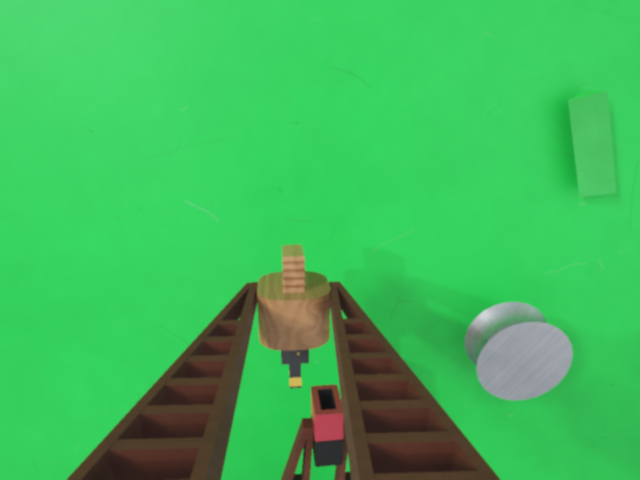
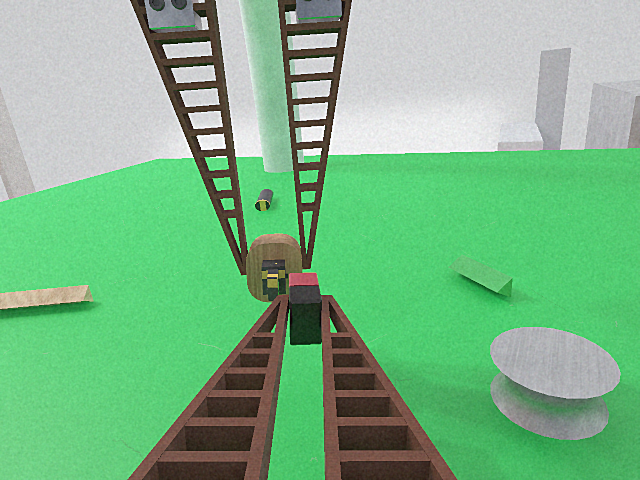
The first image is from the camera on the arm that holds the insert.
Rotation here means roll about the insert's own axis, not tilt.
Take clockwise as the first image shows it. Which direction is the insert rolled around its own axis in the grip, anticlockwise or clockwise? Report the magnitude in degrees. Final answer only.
anticlockwise, 3°
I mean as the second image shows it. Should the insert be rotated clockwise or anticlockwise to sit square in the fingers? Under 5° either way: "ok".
ok
